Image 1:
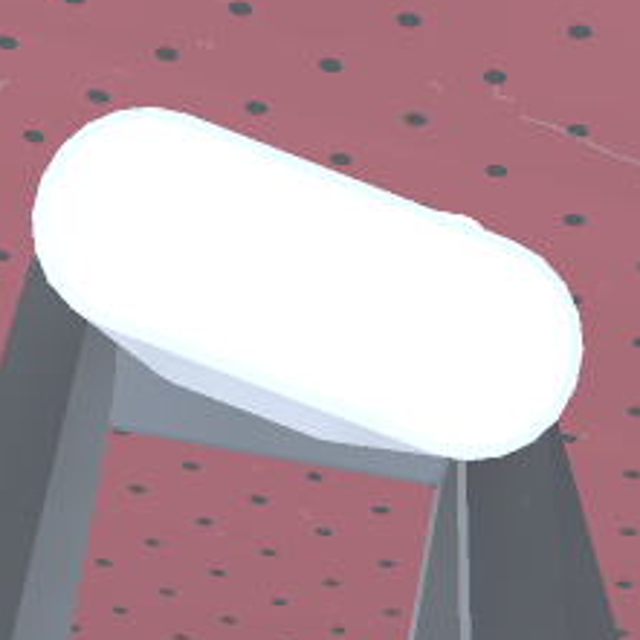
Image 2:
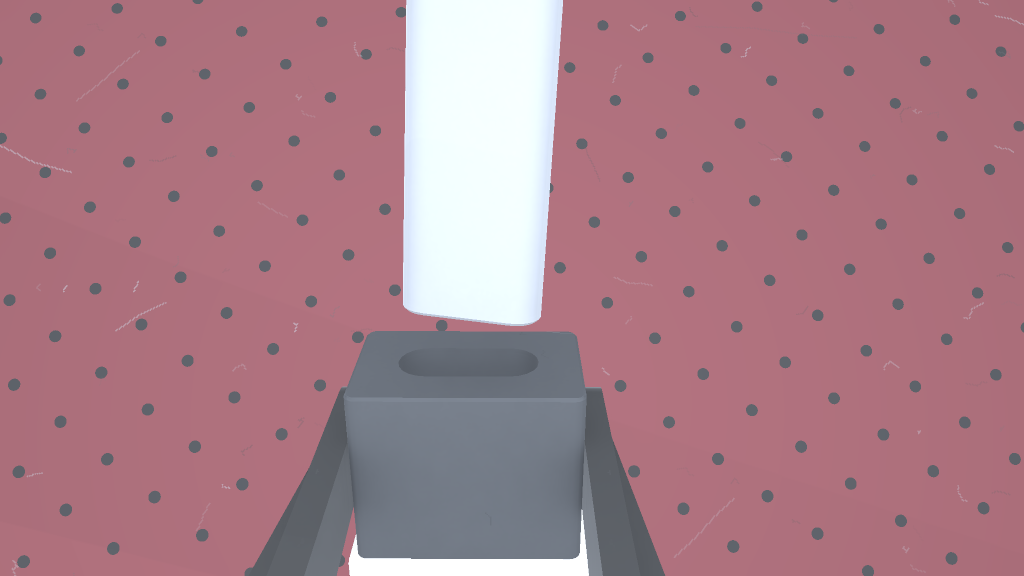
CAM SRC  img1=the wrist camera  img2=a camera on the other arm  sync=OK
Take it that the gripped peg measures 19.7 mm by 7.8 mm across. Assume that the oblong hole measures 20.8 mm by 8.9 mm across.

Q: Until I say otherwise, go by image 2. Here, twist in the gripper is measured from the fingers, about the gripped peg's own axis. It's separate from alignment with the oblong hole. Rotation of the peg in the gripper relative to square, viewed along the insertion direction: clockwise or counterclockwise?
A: Clockwise
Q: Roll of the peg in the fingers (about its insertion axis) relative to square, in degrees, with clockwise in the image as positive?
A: 20.1°
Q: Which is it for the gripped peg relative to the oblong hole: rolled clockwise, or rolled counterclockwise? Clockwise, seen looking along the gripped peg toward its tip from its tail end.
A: Clockwise
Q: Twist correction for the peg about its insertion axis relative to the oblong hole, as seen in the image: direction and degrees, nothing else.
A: counterclockwise 10.9°
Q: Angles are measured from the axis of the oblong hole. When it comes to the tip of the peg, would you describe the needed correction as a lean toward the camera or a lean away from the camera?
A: Away
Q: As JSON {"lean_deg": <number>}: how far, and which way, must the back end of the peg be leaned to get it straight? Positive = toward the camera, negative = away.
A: {"lean_deg": 4.0}
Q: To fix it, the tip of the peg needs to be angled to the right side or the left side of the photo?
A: It needs to be angled to the right side.
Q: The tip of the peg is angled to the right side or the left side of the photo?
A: It is angled to the left side.
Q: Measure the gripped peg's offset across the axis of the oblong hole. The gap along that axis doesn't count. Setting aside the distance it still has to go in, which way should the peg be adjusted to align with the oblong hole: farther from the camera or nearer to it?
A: Farther
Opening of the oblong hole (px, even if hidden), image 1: [267, 321]
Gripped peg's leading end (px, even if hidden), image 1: [263, 363]
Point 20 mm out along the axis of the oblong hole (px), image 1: [253, 326]
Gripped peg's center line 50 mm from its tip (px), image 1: [276, 339]
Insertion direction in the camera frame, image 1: [-0.03, 0.12, 0.99]
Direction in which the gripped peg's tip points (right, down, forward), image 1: [-0.10, 0.18, 0.98]
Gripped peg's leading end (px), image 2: [471, 312]
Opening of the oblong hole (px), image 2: [468, 361]
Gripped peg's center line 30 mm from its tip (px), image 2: [480, 93]
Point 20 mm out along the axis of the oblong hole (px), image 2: [465, 234]
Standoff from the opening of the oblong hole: 9 mm
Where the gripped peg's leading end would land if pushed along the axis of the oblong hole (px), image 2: [472, 371]
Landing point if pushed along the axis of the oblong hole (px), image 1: [269, 359]
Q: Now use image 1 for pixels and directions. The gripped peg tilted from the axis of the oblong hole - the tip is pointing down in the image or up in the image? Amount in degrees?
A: Down, 3.6°
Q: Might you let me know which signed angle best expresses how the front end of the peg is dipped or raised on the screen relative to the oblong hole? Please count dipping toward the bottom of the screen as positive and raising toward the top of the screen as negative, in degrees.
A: +3.6°
